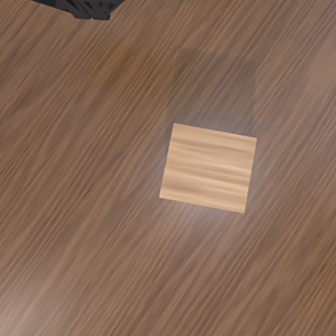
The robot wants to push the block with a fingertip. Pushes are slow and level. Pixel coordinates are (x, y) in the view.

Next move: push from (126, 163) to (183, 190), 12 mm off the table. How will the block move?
It slides, and turns counterclockwise by about 25° (seen from above).
